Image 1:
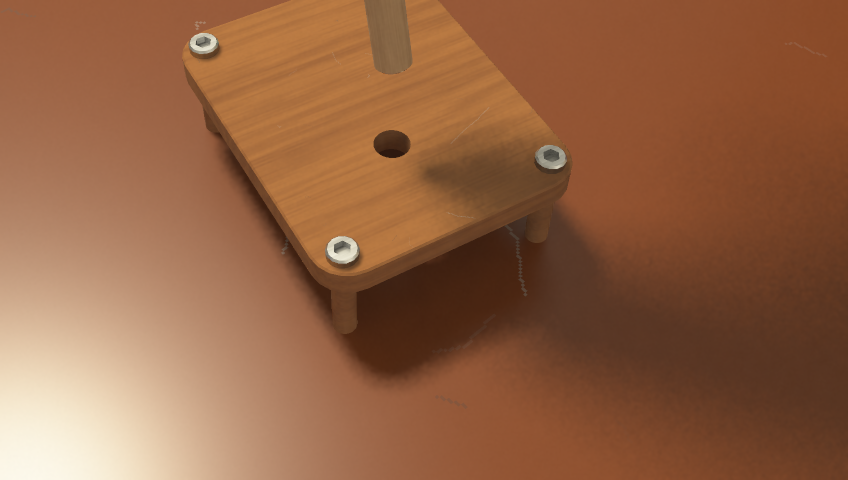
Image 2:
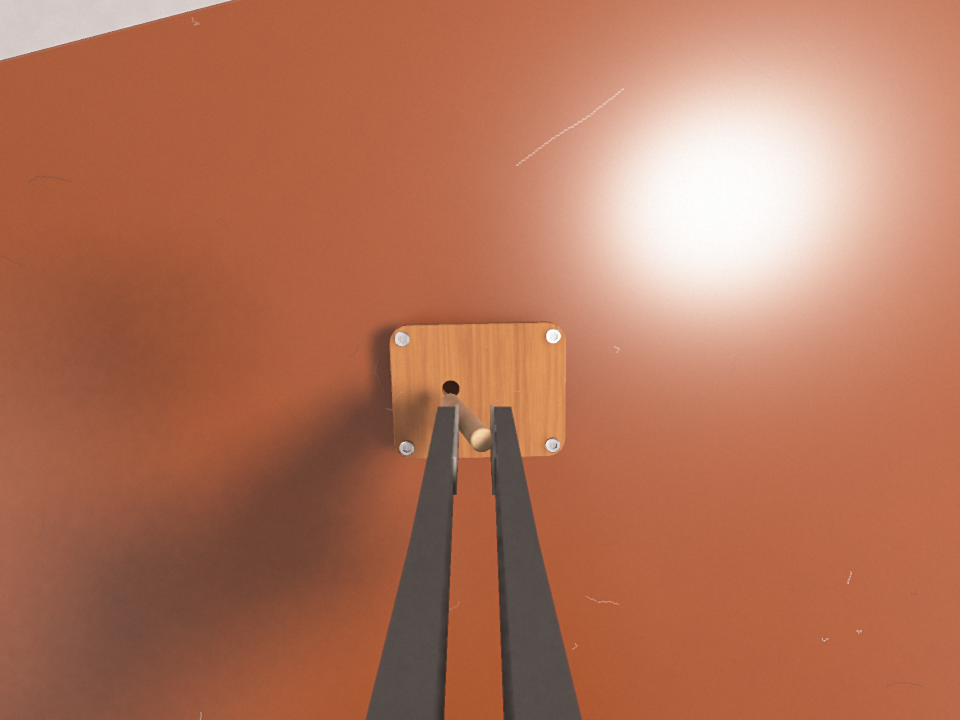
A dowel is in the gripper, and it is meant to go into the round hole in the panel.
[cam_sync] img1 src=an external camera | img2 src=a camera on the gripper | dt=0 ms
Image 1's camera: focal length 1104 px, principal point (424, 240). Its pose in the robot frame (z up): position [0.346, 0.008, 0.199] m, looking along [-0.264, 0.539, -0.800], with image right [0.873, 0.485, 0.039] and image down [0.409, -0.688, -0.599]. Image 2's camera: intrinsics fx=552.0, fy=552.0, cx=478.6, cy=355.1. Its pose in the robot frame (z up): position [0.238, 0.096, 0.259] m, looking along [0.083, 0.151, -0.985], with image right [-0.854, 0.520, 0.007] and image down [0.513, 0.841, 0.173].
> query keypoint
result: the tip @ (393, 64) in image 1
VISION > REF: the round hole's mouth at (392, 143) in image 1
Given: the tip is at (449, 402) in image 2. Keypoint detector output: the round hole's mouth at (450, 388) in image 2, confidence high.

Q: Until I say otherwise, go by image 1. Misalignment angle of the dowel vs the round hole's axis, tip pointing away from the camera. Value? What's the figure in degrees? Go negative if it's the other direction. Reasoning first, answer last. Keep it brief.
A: If it were straight, the dowel would be seen about 46° from end-on
It's seen about 58° from end-on
Its rear end leans 58 - 46 = 12° away from the camera, so its tip points toward the camera
Answer: -12

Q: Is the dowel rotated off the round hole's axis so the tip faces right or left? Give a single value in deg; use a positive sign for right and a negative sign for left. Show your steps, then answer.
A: Tip at (393, 64)
10 mm back along its center line: (386, 17)
If it were straight, that would be at (394, 23)
The difference has a component of 7.7 px left
At about 5.61 px/mm, that's 7.7 / 5.61 = 1.4 mm
Its rear end leans asin(1.4 / 10) = 8° that way, so its tip points right
Answer: +8

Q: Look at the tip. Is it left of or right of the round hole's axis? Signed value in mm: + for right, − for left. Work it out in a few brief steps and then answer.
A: Tip at (393, 64), round hole at (392, 143)
Gap along the axis ≈ 21.2 mm
Pushed straight in, it lands at (391, 141)
Its miss has a component of 0.2 px left
Scale that way ≈ 5.0 px/mm
Offset = 0.2 / 5.0 = 0.0 mm
Answer: 0.0

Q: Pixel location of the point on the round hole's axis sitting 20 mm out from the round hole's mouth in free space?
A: (393, 71)

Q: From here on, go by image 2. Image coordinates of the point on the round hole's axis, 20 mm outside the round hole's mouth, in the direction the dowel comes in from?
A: (448, 401)

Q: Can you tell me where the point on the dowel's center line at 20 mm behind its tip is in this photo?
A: (461, 415)

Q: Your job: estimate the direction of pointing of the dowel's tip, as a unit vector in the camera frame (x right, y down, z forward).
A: [-0.25, -0.14, 0.96]

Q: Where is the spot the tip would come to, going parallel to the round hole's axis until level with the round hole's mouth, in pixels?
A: (452, 389)
